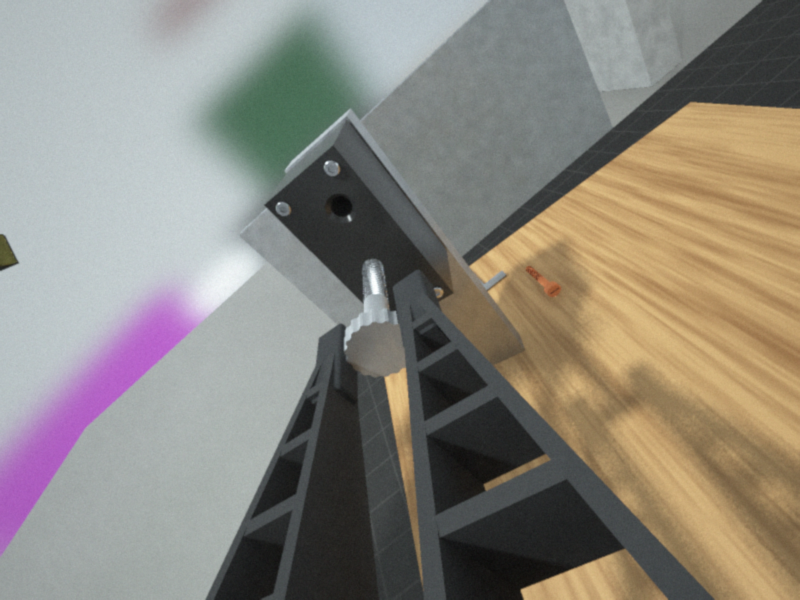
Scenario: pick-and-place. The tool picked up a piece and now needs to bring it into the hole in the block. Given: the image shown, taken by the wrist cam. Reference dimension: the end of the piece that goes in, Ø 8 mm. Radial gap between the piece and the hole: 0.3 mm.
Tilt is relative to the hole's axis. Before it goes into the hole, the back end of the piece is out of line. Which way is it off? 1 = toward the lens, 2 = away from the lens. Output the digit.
1
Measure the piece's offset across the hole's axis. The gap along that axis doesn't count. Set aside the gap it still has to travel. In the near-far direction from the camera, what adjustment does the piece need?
Move it nearer the camera.
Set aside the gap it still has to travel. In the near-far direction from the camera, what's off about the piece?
It's too far from the camera.
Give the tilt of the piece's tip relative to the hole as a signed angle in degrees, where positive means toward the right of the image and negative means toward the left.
-5°
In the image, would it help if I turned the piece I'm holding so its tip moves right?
Yes
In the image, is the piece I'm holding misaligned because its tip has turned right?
No
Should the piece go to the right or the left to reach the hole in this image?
The left
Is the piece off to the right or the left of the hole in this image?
The right
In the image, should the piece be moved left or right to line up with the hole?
Left
